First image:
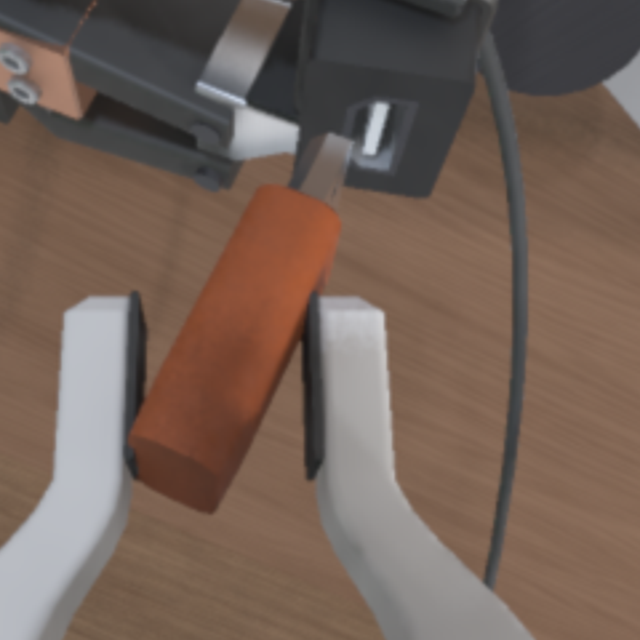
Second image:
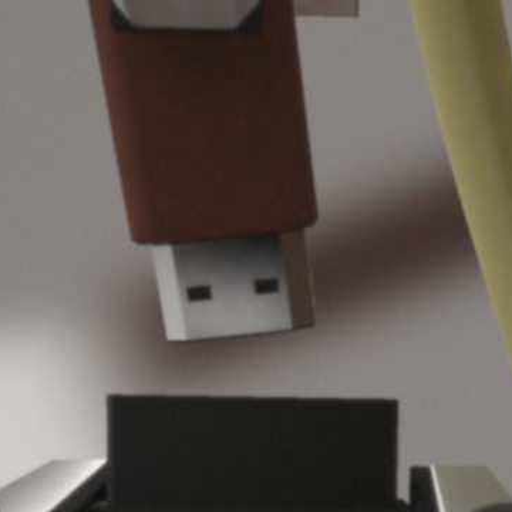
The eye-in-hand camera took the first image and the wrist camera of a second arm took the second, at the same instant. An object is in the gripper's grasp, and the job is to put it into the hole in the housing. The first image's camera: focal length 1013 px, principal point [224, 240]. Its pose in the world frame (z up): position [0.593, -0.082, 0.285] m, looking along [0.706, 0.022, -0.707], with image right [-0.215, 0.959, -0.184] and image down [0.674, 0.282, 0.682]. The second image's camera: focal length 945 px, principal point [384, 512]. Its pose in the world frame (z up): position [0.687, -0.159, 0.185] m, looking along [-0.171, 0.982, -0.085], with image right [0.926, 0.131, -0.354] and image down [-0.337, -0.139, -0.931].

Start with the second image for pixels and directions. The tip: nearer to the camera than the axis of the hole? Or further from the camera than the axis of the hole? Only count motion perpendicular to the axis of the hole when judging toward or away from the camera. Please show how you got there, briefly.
The second image: tip at [242, 333], hole at [262, 401]
The first image: tip at [326, 170], hole at [374, 136]
Let g be the gap along the axis, d the offset away from the second image's camera, and s the offset to the right in the second image
s ≈ -2.0 mm
In the second image it looks 6.3 mm out along the axis: 1.0 g - 0.05 d = 6.3
In the first image it looks -4.7 mm across the axis (right is positive): 1.0 d + 0.07 s = -4.7
Solving: g = 6.1 mm, d = -4.6 mm
So: nearer
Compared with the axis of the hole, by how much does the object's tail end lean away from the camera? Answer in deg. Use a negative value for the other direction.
-14
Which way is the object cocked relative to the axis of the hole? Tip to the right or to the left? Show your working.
Tip at [242, 333]
20 mm back along its center line: [208, 105]
If it were straight, that would be at [243, 117]
The difference has a component of 33.8 px to the left
At about 11.22 px/mm, that's 33.8 / 11.22 = 3.0 mm
Its tail end leans asin(3.0 / 20) = 9° that way, so its tip points to the right
So: right
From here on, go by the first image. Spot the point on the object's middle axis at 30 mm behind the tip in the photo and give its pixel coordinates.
[211, 399]
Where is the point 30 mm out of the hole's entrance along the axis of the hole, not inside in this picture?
[339, 387]
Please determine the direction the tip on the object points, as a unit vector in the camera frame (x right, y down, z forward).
[0.42, -0.77, 0.47]
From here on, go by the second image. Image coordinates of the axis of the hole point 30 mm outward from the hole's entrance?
[265, 93]
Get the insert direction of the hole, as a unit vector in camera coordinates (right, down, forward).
[-0.02, 1.00, 0.07]
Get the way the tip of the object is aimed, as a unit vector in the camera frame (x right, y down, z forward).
[0.10, 0.94, 0.32]
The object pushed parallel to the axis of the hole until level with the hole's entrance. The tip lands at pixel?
[242, 398]
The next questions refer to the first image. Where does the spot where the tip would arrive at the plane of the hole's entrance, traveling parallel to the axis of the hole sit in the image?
[333, 123]
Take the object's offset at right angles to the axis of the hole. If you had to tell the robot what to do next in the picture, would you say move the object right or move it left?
I'd say move it right.
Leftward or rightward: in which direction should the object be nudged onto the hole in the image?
Rightward
